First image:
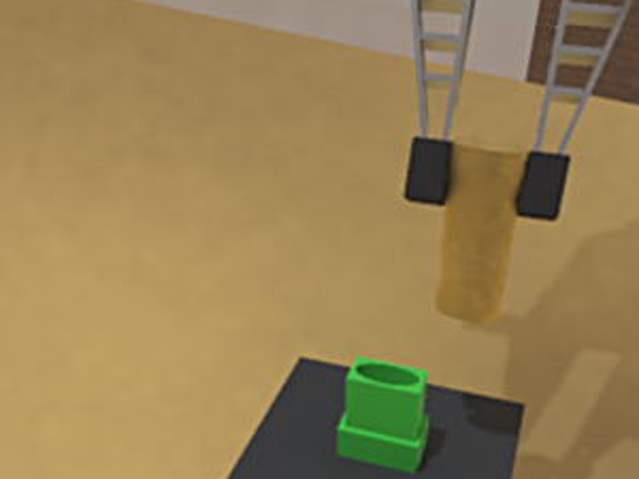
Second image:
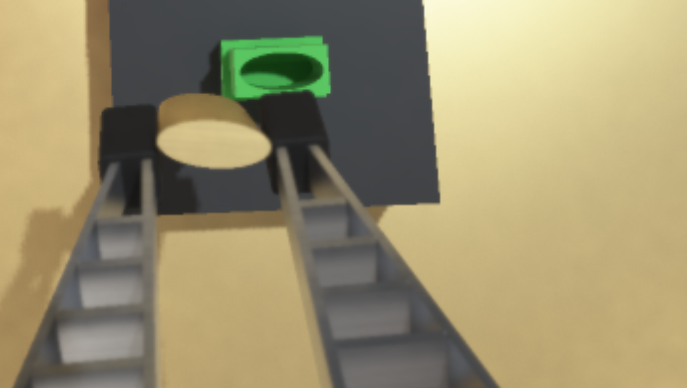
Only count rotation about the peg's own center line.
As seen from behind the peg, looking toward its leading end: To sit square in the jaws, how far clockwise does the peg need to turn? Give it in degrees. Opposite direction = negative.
-8.7
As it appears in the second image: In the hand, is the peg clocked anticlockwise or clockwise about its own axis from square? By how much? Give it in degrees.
clockwise, 8.7°
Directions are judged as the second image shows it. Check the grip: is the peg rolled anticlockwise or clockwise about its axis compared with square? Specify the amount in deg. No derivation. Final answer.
clockwise, 8.7°
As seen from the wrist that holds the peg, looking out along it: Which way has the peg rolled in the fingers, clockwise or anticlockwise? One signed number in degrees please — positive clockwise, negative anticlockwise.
8.7
